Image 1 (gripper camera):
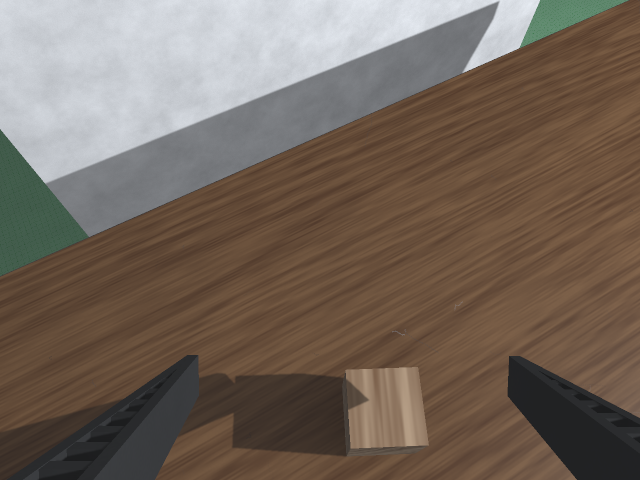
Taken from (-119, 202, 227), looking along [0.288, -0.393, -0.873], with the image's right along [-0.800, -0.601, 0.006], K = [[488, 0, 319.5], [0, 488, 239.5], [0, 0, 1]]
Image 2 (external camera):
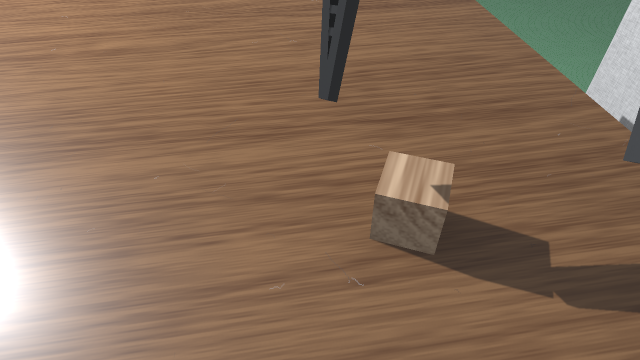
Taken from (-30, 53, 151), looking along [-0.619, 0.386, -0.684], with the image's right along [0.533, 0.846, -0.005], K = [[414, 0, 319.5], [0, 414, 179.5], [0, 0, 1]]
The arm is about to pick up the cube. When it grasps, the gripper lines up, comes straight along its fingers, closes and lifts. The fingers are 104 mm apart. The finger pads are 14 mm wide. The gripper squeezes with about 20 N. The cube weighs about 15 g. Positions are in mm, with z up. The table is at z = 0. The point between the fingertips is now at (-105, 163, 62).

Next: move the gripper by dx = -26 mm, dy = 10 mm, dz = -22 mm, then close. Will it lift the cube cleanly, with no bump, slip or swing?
No

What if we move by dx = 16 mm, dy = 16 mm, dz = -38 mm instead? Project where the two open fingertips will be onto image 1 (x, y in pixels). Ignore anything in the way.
(161, 407) and (422, 408)

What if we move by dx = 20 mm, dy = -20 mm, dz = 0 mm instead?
(197, 297) and (482, 298)

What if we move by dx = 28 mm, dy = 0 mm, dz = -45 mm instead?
(173, 361) and (414, 362)
